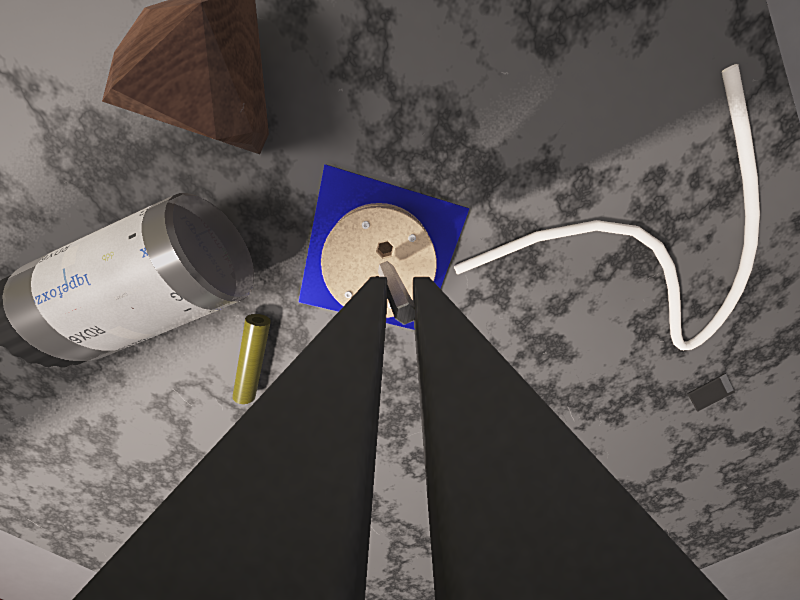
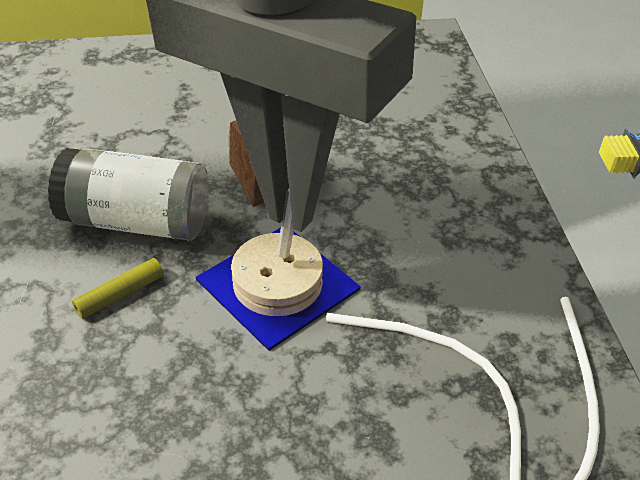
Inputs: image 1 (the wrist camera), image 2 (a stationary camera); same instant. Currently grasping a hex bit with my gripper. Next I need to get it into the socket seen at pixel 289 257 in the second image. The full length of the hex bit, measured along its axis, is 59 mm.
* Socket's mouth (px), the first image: (385, 249)
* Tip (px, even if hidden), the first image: (385, 268)
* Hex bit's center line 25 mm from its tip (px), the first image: (392, 283)
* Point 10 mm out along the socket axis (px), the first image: (385, 254)
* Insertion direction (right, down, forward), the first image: [-0.04, -0.40, 0.91]
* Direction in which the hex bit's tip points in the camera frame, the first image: [-0.16, -0.36, 0.92]
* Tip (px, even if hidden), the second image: (283, 254)
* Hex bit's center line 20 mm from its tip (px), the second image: (286, 234)
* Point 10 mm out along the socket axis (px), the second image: (289, 247)
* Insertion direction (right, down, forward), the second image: [-0.02, 0.71, 0.71]
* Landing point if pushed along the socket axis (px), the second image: (283, 264)
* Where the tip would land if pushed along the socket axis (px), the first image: (385, 262)
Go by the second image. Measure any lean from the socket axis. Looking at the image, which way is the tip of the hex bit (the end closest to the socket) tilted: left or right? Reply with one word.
left
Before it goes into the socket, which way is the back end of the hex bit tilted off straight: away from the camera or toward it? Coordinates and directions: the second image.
The back end is tilted 2.0° toward the camera.
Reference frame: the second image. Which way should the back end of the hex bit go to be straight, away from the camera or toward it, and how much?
Away from the camera, 2.0 degrees.
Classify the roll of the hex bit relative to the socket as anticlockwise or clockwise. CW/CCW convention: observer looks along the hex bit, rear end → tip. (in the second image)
Anticlockwise
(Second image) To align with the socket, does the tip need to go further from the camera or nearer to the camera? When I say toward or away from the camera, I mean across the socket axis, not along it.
Further
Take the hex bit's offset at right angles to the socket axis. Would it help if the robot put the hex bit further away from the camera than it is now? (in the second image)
Yes
